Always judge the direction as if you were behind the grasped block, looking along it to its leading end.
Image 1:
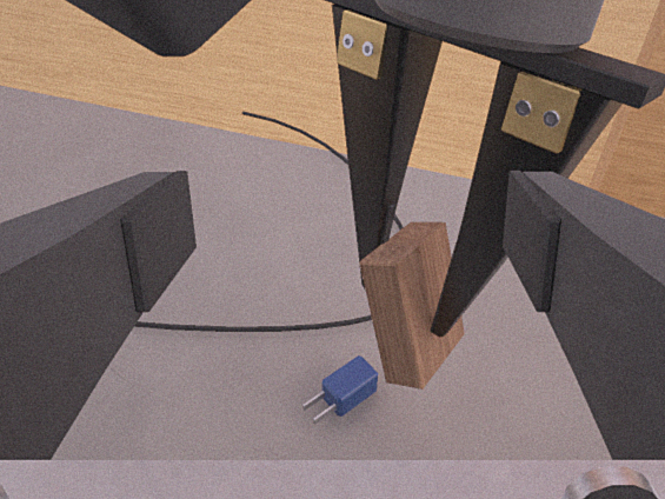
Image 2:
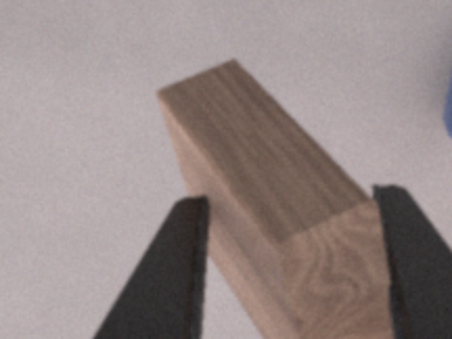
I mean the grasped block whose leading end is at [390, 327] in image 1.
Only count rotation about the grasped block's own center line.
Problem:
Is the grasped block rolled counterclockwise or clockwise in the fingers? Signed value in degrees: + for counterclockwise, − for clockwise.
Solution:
-25

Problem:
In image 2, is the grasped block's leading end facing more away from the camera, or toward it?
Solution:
toward
